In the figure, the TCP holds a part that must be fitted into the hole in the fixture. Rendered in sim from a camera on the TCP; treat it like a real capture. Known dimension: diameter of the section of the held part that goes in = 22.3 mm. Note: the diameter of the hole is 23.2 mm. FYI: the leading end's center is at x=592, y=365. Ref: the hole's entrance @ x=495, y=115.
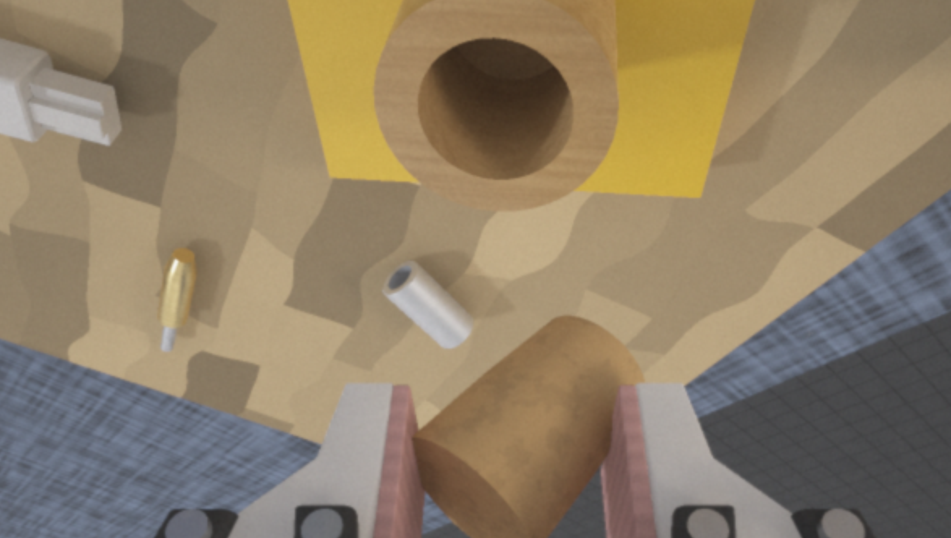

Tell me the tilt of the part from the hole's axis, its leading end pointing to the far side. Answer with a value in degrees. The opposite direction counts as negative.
-1
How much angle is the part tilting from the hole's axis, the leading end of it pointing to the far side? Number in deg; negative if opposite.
-1
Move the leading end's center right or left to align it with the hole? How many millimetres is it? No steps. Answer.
Left, 17.6 mm
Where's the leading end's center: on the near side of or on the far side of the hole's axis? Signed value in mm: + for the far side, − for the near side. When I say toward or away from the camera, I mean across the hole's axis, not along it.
30.2
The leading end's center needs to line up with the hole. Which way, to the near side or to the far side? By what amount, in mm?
Near side, 30.2 mm
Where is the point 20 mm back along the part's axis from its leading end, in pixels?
x=514, y=449
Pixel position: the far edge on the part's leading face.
x=587, y=400
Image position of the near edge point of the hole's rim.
x=494, y=37
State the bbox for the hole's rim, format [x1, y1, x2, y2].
[417, 38, 573, 179]
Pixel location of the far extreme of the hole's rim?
x=495, y=179
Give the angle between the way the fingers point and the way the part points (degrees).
39°
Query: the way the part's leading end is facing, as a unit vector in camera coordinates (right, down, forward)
[0.63, -0.61, 0.48]
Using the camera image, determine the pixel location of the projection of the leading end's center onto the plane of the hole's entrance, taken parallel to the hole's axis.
x=593, y=270
